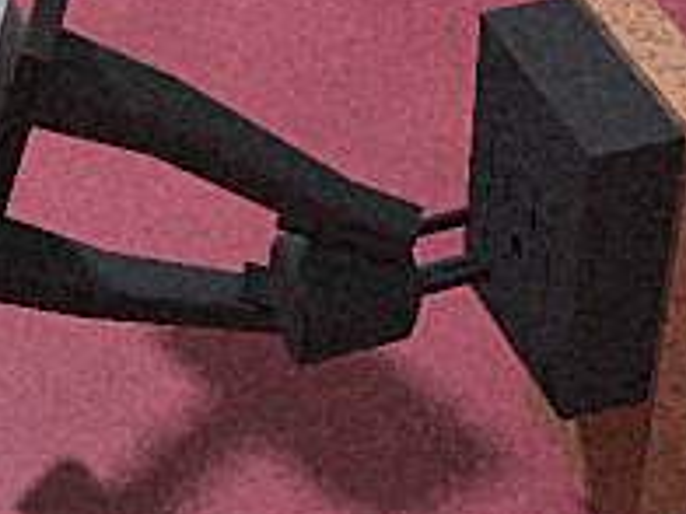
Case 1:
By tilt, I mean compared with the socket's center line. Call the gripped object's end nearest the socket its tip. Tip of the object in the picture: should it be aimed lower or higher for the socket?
lower
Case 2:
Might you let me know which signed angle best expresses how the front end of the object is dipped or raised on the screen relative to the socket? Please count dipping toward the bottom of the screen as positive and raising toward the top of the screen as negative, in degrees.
-2°
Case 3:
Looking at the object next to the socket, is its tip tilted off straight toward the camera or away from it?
Its tip is tilted off toward the camera.
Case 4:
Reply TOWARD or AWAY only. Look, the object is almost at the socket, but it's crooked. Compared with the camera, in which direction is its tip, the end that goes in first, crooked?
TOWARD
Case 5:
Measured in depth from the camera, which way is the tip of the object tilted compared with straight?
Toward the camera
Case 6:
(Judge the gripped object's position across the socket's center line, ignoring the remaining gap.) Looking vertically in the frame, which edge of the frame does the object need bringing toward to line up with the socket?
The top edge
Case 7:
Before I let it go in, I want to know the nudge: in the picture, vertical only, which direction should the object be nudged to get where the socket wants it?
Up
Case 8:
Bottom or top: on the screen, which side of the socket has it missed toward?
bottom
